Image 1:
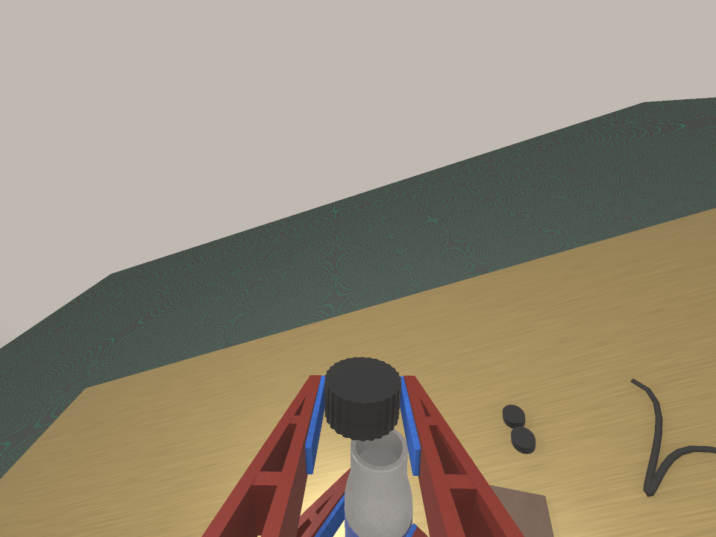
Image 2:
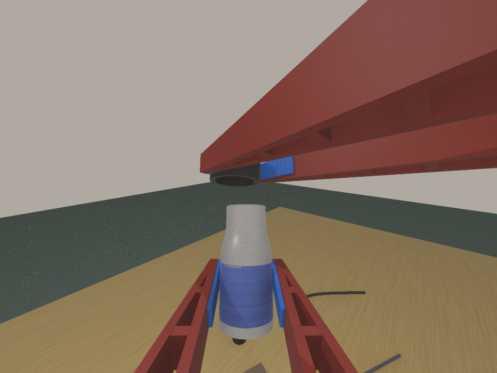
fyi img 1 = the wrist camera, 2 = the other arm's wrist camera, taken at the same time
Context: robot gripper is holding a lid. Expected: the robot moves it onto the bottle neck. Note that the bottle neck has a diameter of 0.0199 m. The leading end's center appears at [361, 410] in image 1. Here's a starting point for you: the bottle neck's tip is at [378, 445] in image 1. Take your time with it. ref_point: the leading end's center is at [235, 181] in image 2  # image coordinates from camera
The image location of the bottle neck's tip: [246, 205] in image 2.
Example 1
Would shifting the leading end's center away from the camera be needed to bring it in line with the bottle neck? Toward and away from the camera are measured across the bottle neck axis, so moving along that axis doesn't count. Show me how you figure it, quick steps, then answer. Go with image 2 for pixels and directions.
Image 2: leading end at [235, 181], bottle neck at [246, 205]
Image 1: leading end at [361, 410], bottle neck at [378, 445]
Let g be the gap along the axis, d the offset away from image 2's camera, and s the offset to the right in image 2
s ≈ -5.7 mm
In image 2 it looks 12.3 mm out along the axis: 1.0 g - 0.09 d = 12.3
In image 1 it looks -6.1 mm across the axis (right is positive): 0.63 d + 0.78 s = -6.1
Solving: g = 12.1 mm, d = -2.6 mm
So: Yes

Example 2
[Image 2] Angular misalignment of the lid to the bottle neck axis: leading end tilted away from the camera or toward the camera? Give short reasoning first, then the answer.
Leading end at [235, 181]
10 mm back along its center line: [235, 163]
If it were straight, that would be at [235, 162]
The difference has a component of 0.2 px away from the camera
At about 0.6 px/mm, that's 0.2 / 0.6 = 0.3 mm
Its tail end leans asin(0.3 / 10) = 2° that way, so its leading end points toward the camera
So: Toward

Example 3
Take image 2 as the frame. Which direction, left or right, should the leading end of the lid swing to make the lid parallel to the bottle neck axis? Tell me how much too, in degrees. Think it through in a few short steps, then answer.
Leading end at [235, 181]
10 mm back along its center line: [235, 163]
If it were straight, that would be at [235, 162]
The difference has a component of 0.5 px right
At about 1.93 px/mm, that's 0.5 / 1.93 = 0.3 mm
Its tail end leans asin(0.3 / 10) = 2° that way, so its leading end points left
So: Right, 2°
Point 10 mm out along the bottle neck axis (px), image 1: [379, 420]
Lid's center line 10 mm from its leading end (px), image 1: [362, 385]
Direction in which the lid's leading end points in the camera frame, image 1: [-0.03, 0.97, 0.22]
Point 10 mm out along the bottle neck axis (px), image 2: [246, 186]
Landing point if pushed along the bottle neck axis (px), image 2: [234, 205]
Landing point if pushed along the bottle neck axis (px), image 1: [361, 440]
